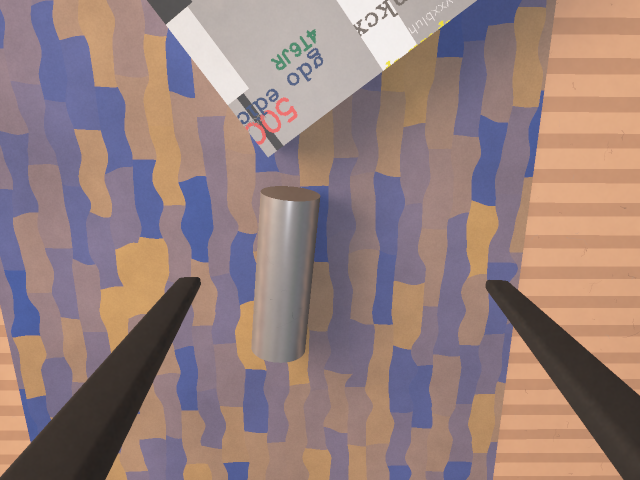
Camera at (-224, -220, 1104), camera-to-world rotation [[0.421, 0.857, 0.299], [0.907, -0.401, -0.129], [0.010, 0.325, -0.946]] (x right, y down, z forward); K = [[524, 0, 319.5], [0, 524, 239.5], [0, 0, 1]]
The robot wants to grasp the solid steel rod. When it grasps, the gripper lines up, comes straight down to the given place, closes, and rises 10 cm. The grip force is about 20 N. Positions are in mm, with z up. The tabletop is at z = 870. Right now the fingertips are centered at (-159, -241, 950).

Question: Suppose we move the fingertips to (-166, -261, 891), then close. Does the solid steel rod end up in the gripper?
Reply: No.
